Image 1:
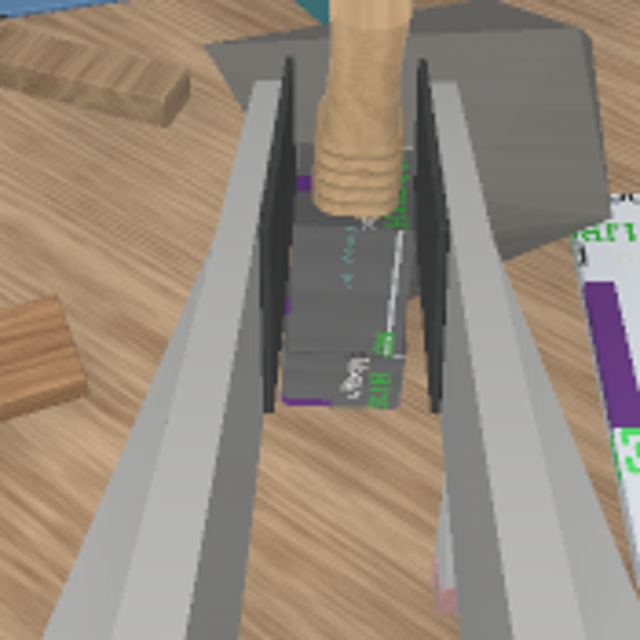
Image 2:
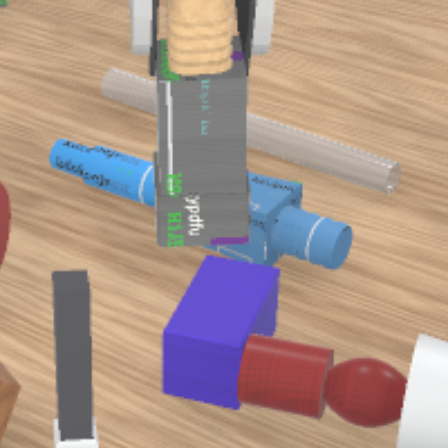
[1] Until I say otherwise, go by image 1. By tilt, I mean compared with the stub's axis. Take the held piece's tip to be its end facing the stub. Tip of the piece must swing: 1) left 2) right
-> 2
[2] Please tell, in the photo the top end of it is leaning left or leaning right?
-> right
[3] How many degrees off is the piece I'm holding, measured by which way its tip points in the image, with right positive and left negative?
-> -2°
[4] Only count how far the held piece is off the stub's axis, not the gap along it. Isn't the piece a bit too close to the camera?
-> Yes
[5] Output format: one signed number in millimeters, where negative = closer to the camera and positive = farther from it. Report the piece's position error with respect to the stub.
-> -15
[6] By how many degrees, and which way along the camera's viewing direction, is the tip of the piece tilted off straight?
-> 2° toward the camera
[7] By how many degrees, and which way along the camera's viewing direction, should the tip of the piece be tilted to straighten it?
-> 2° away from the camera
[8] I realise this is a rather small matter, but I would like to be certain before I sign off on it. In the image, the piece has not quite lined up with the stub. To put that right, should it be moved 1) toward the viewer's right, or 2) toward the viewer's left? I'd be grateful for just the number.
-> 1
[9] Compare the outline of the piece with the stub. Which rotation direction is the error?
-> Clockwise
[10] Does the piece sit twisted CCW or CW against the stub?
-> It sits twisted 6° CW.
